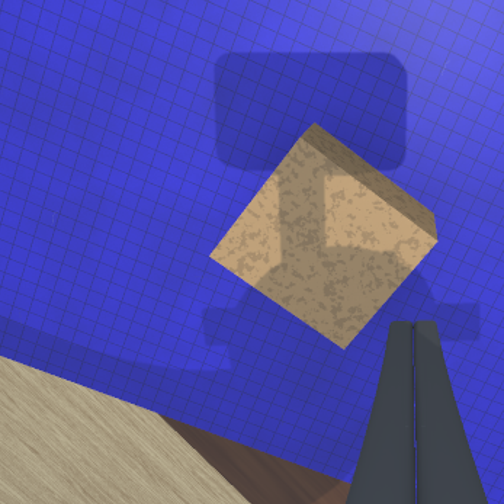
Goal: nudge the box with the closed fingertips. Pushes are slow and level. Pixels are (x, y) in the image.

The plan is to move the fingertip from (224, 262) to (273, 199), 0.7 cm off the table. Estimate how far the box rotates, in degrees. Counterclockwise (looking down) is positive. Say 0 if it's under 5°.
-29
